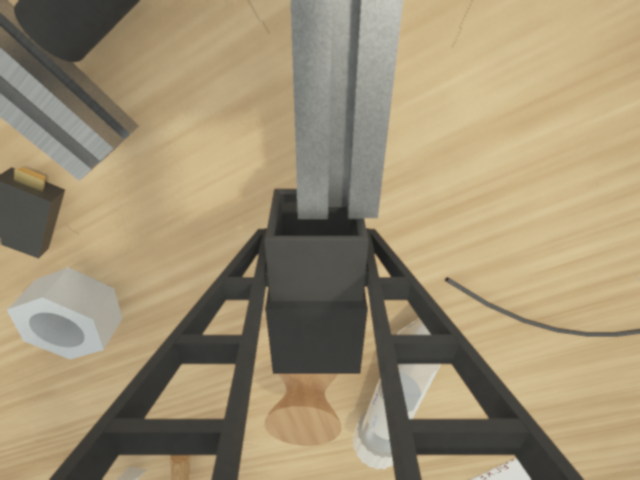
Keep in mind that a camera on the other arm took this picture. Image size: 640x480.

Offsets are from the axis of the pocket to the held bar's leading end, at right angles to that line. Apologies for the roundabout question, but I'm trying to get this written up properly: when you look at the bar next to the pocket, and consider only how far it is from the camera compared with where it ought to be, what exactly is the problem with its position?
It's too far from the camera
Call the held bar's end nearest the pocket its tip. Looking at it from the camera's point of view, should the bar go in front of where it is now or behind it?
front
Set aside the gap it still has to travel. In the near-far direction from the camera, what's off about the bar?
It's too far from the camera.
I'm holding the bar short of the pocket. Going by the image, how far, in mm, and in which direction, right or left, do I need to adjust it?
5.1 mm, left
